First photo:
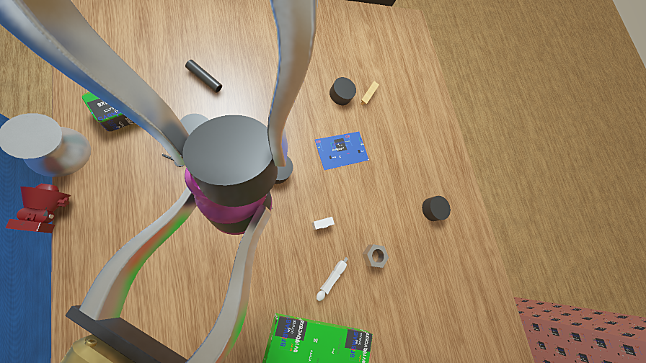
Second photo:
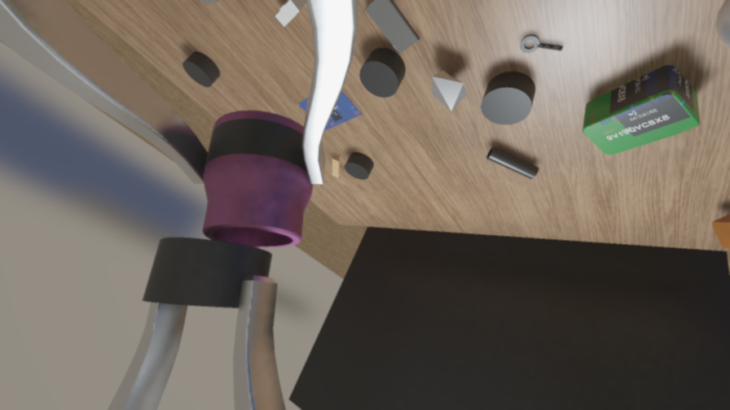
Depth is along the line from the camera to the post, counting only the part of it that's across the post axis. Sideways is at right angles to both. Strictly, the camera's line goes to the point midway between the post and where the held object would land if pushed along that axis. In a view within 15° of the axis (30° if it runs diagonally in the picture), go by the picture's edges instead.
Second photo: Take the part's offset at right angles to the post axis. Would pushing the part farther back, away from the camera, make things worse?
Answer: Yes

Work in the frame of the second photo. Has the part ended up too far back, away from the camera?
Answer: Yes

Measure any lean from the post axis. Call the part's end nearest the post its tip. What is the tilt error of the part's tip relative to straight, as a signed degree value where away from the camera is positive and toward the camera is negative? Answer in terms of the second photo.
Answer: -3.3°

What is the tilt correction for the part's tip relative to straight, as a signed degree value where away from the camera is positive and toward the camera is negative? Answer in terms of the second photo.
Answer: +3.3°

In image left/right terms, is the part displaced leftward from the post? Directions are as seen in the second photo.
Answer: Yes

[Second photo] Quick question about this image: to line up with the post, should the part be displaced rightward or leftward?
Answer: It should be displaced rightward.

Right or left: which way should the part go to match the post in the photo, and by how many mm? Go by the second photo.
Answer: Right, 12 mm

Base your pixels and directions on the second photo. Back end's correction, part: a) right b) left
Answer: a
